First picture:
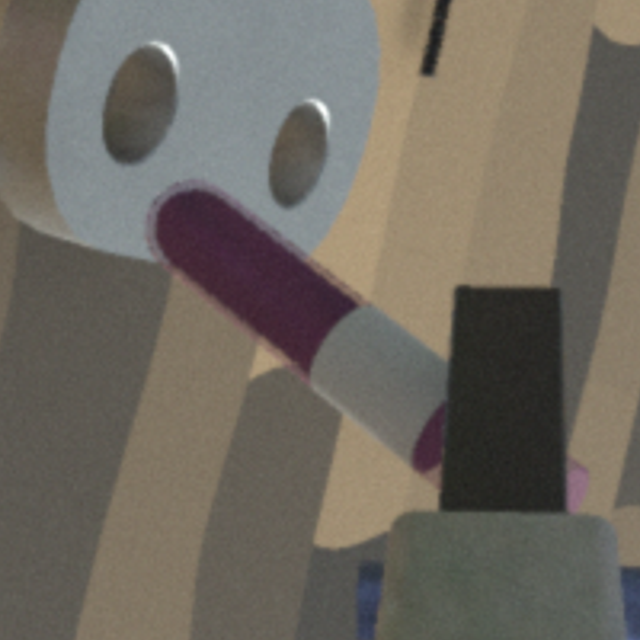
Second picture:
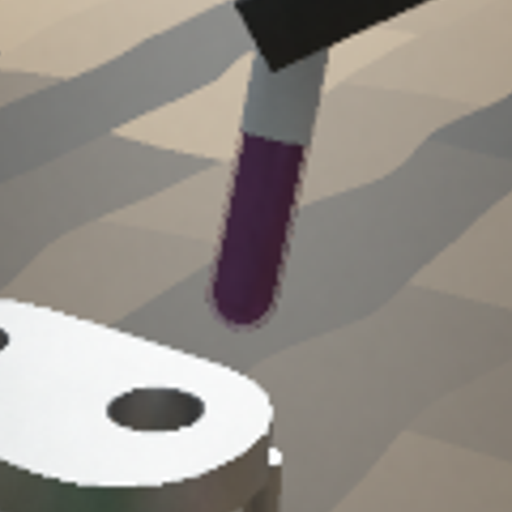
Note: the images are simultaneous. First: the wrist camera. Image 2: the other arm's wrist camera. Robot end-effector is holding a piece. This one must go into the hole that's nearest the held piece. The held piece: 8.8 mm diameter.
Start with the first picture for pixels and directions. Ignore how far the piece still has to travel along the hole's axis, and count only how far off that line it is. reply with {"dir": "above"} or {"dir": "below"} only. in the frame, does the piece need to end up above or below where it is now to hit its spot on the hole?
{"dir": "above"}
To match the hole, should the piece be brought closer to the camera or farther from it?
Farther
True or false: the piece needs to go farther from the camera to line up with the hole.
True
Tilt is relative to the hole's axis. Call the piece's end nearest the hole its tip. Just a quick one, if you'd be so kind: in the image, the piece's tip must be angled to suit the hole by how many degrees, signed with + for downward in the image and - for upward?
+18°
